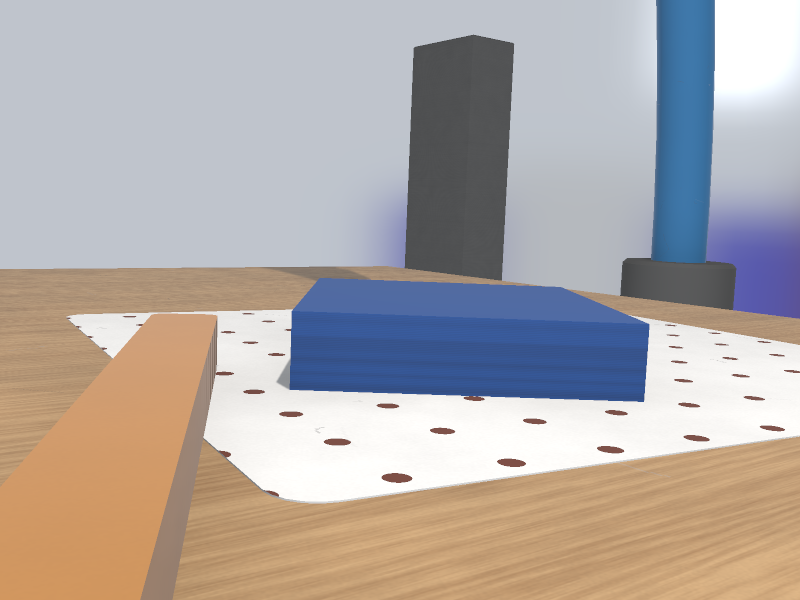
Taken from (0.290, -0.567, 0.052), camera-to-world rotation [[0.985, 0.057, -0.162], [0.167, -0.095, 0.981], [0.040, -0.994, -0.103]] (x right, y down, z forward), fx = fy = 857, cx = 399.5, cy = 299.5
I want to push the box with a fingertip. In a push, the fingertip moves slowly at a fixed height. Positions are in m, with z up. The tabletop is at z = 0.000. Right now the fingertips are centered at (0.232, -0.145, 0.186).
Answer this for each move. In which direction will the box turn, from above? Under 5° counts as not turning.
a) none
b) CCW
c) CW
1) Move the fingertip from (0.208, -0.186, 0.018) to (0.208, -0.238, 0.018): b
